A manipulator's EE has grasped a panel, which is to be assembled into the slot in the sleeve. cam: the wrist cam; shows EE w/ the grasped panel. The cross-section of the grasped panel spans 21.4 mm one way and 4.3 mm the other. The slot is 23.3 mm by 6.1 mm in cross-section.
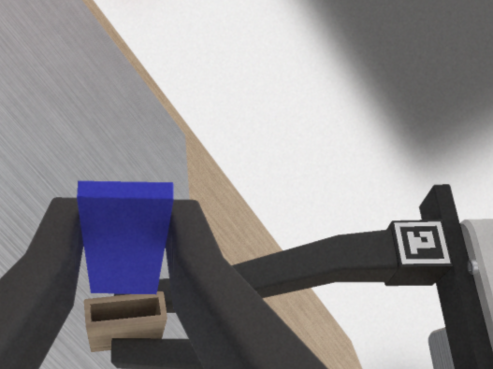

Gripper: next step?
Roll the panel 7° counterclockwise, as seen from its rear end. Shift the panel 1 mm right and 5 mm towards the camera. Then slide it straight in.
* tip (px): (123, 287)
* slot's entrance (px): (125, 309)
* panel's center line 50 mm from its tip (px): (124, 223)
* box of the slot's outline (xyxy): [89, 297, 161, 322]
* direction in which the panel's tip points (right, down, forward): [0.00, 0.49, 0.87]
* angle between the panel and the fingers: 50°
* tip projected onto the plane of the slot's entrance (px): (123, 294)
